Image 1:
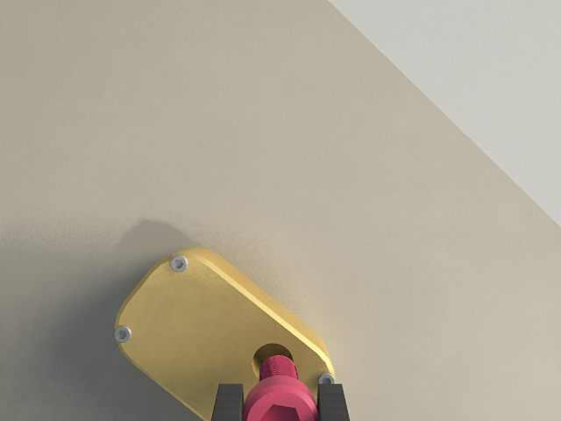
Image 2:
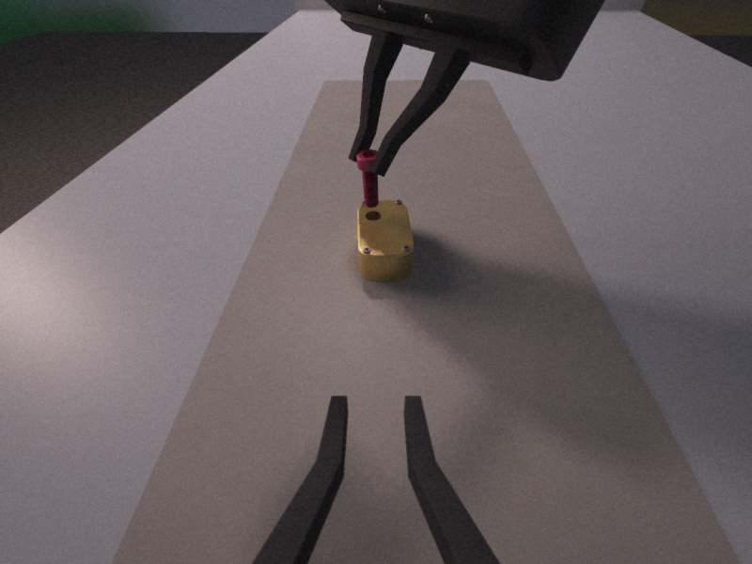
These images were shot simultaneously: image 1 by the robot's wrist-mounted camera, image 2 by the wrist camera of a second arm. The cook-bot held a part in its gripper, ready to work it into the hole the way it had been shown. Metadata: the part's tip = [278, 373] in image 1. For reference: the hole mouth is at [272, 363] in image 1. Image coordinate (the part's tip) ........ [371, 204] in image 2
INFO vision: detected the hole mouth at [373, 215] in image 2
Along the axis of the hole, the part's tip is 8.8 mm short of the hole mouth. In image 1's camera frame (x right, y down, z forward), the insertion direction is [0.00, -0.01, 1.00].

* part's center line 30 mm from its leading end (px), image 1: [280, 415]
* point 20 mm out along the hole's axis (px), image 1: [272, 387]
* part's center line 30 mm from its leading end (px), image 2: [369, 162]
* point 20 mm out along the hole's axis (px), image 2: [372, 190]
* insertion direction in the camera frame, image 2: [0.02, 0.70, 0.71]
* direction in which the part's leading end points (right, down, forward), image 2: [0.04, 0.70, 0.71]
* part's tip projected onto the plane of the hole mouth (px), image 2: [371, 214]
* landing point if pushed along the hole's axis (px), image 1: [278, 363]
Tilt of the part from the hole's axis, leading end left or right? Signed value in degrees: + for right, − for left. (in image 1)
-1
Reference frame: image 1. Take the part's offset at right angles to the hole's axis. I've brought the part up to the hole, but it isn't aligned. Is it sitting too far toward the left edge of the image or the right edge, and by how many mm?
The right edge, 1.5 mm
